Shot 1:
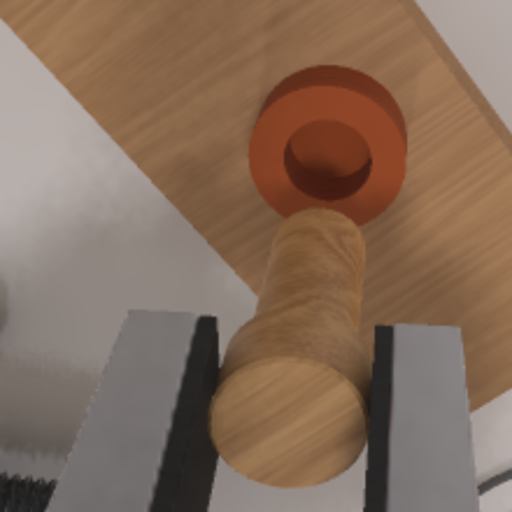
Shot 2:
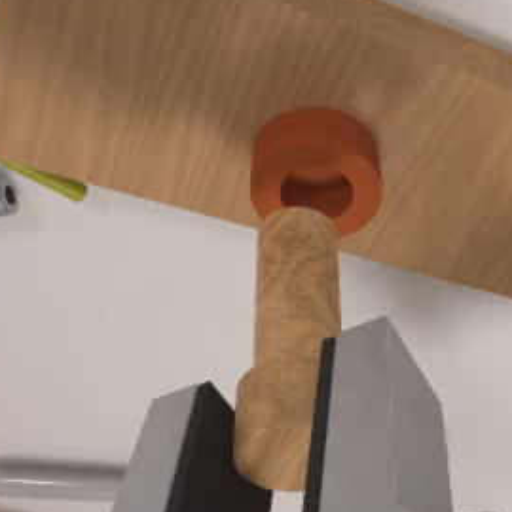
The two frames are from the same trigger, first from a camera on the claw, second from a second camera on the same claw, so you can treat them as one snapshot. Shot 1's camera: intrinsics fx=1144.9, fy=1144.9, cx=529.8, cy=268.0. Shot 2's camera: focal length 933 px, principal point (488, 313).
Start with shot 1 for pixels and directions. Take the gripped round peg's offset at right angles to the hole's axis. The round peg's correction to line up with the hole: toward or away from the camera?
Toward
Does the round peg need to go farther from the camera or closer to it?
Closer to the camera, by 7.7 mm.
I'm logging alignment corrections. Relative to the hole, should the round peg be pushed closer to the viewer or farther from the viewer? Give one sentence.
It should be pushed closer to the viewer.
